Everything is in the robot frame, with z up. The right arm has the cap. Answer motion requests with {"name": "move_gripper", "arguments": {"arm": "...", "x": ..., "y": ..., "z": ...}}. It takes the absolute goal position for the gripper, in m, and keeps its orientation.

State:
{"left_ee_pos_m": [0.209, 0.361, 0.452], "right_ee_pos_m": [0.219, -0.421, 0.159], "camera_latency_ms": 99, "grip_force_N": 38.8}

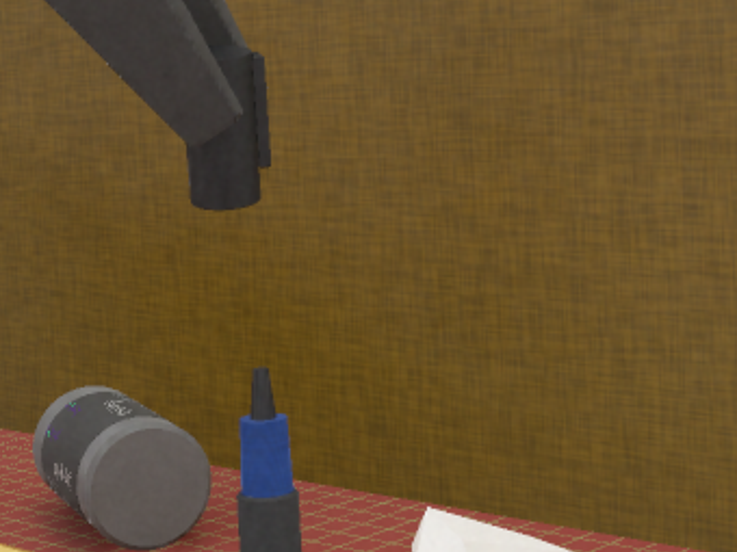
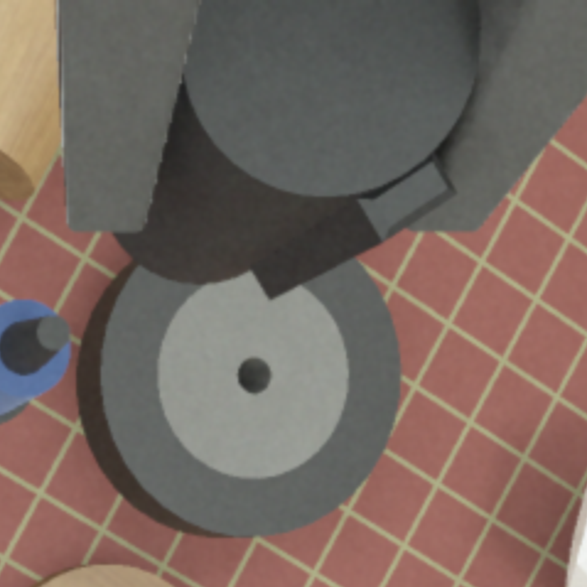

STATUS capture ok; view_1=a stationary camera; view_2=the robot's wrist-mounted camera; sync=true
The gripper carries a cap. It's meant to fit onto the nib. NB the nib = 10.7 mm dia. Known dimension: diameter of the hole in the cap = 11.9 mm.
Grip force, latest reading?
38.8 N
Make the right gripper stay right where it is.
{"name": "move_gripper", "arguments": {"arm": "right", "x": 0.219, "y": -0.421, "z": 0.159}}
